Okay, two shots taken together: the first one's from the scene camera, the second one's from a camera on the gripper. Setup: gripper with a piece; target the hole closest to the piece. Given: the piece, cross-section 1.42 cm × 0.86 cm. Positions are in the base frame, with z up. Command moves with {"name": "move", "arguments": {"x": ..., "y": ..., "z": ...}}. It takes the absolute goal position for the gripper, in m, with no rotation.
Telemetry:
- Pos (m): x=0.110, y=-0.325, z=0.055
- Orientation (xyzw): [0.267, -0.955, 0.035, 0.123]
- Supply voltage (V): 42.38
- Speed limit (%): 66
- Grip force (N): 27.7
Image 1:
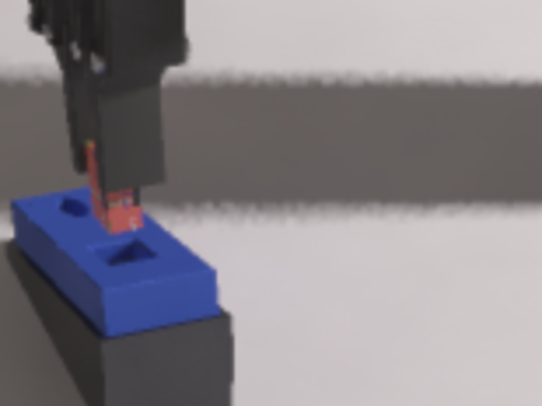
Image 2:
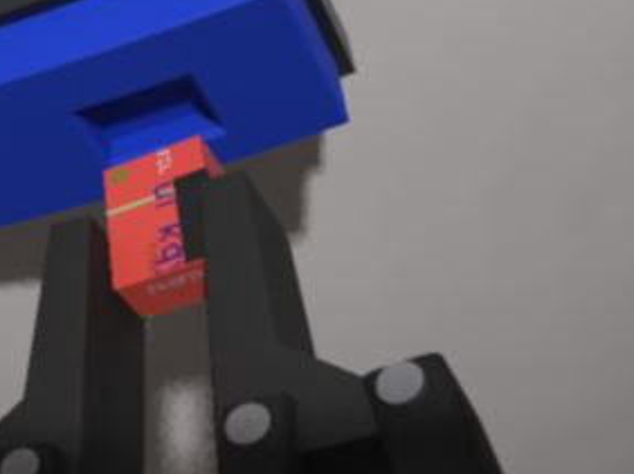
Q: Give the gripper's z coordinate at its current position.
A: 0.055 m

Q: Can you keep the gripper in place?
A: {"name": "move", "arguments": {"x": 0.110, "y": -0.325, "z": 0.055}}
